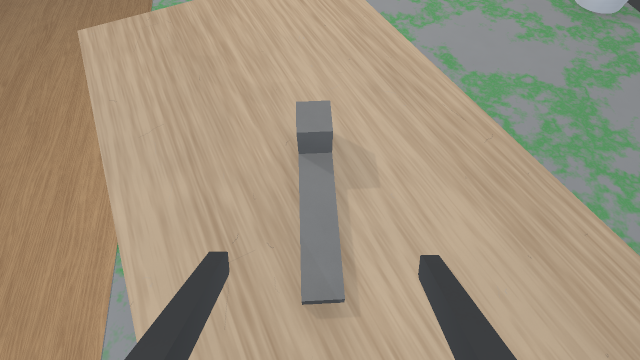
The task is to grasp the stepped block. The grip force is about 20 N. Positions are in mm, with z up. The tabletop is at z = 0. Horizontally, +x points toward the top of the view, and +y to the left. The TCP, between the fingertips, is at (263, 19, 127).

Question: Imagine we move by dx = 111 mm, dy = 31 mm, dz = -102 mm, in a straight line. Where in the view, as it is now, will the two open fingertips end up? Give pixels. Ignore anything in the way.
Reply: (241, 169) and (327, 170)

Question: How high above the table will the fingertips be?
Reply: 25 mm

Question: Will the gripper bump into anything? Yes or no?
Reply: No

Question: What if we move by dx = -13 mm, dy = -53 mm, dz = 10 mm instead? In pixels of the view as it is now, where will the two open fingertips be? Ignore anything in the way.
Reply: (376, 289) and (597, 294)

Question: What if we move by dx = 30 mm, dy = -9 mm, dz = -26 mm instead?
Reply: (268, 218) and (413, 221)
